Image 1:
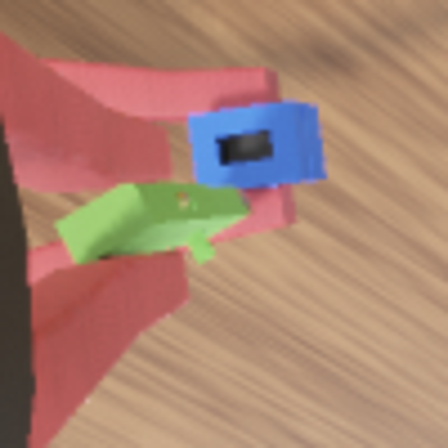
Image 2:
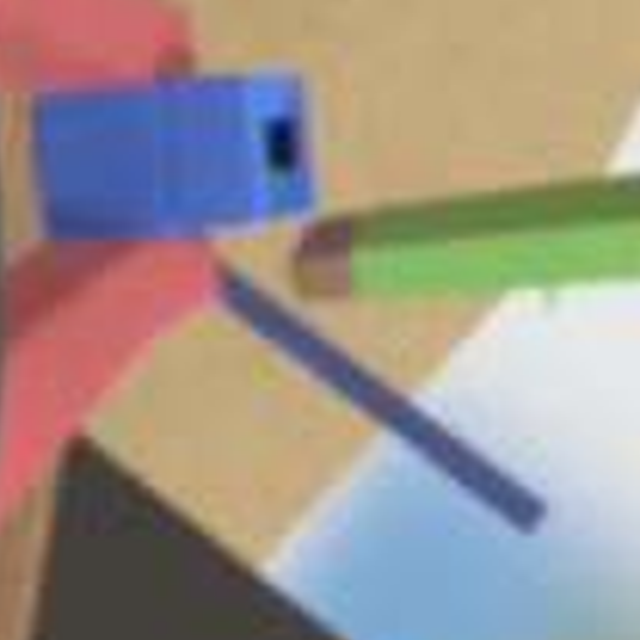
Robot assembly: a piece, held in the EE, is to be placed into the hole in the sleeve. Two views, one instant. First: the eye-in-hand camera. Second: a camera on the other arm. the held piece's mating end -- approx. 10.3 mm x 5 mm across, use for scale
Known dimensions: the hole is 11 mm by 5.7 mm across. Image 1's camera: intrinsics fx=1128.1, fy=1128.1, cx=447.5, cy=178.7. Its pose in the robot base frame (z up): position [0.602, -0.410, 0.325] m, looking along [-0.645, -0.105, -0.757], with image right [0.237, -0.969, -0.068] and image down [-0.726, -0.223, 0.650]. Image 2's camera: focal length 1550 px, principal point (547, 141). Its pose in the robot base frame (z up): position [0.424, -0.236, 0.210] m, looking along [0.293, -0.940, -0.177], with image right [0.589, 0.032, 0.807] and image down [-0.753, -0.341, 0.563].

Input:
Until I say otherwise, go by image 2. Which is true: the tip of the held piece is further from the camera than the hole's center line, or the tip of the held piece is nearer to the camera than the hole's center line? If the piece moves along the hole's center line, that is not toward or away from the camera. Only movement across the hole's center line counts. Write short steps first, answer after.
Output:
Image 2: tip at (300, 260), hole at (281, 144)
Image 1: tip at (229, 213), hole at (244, 147)
Let g be the gap along the axis, d the offset away from image 2's camera, and s the offset downward in image 2
s ≈ 12.4 mm
In image 2 it looks 0.8 mm out along the axis: 0.95 g + 0.31 d - 0.01 s = 0.8
In image 1 it looks 2.4 mm out along the axis: 0.28 g - 0.95 d - 0.14 s = 2.4
Solving: g = 2.2 mm, d = -3.7 mm
Answer: nearer

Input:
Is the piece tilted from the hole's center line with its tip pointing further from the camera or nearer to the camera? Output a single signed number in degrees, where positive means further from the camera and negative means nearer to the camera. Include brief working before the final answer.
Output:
If it were straight, the piece would be seen about 72° from end-on
It's seen about 72° from end-on
Its rear end leans 72 - 72 = 0°
Answer: 0

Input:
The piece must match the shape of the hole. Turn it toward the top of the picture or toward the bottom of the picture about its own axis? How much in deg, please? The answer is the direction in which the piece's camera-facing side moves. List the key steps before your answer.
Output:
Across its tip, its midline runs from (296, 243) to (305, 277)
Matched to the hole, that would run from (298, 241) to (303, 279)
So it's rolled about 22° toward the bottom of the picture
Answer: up, 22 degrees

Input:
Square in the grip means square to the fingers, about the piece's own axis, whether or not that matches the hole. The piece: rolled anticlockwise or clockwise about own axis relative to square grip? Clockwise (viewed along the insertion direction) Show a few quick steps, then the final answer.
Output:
Across its tip, its midline runs from (296, 243) to (305, 277)
Square in the fingers, that would run from (298, 241) to (303, 279)
So it's rolled about 22° anticlockwise
Answer: anticlockwise

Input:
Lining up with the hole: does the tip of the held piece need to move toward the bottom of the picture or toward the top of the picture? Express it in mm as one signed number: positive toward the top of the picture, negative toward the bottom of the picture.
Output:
12.4

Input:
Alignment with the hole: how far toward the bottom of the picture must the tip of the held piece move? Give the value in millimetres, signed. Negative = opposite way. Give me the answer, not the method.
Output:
-12.4
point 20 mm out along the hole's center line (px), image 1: (212, 146)
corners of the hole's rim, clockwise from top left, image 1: (215, 136), (270, 129), (274, 158), (219, 166)
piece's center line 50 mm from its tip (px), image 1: (128, 221)
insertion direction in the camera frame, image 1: [0.10, -0.01, 0.99]
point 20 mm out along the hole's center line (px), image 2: (463, 127)
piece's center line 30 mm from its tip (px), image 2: (583, 230)
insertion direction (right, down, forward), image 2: [-0.98, 0.09, 0.15]
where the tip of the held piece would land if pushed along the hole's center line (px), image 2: (280, 262)
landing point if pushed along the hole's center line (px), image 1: (232, 212)

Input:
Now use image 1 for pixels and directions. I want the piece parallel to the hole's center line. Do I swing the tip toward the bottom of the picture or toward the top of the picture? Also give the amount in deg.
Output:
up, 1 degree
